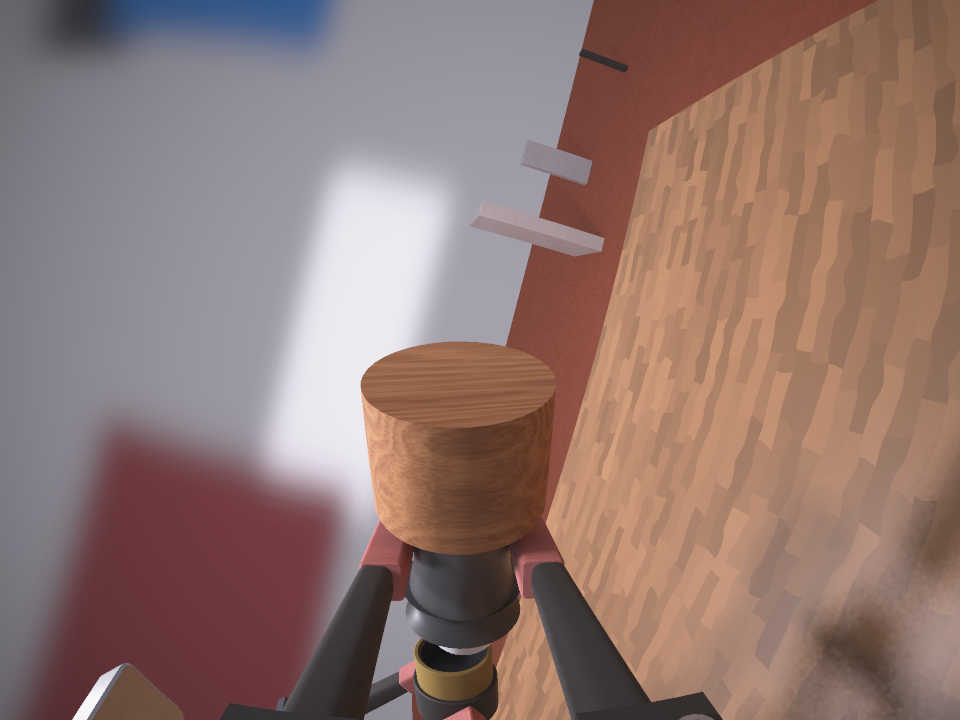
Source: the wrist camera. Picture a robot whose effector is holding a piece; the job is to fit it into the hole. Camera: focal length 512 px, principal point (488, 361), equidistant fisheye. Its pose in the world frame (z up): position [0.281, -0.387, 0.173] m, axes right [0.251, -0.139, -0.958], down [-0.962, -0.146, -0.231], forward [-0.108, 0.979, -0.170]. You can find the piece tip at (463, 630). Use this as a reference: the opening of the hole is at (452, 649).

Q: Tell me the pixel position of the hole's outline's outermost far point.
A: (451, 630)
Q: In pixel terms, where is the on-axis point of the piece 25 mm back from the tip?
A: (462, 579)
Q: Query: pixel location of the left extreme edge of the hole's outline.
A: (420, 651)
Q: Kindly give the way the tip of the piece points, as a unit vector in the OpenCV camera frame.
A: [-0.01, 0.92, 0.40]
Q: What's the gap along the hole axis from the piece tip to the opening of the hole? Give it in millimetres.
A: 11.2 mm
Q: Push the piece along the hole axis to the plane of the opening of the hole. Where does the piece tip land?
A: (465, 655)
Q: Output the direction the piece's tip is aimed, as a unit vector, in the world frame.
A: [-0.93, 0.26, -0.27]
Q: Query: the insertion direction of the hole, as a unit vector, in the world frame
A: [-0.96, 0.00, -0.29]
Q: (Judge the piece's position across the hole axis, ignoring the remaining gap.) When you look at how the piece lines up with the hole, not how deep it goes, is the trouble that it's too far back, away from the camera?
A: No
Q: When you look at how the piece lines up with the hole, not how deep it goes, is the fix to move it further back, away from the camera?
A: Yes
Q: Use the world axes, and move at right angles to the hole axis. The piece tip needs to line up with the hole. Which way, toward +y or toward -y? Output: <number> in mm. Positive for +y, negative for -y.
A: 3.8
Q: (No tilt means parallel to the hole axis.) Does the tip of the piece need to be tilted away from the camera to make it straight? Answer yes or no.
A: no
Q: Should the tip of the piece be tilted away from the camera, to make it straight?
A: No
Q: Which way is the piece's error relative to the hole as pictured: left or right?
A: Right
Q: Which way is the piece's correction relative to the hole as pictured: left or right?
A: Left
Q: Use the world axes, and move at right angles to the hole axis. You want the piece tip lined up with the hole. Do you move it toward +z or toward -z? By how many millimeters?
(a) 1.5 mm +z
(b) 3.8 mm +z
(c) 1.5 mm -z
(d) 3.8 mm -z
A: b
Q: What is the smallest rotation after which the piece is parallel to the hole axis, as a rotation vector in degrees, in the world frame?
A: [-4, -1, 14]
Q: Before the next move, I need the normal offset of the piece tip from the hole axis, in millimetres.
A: 5.5 mm
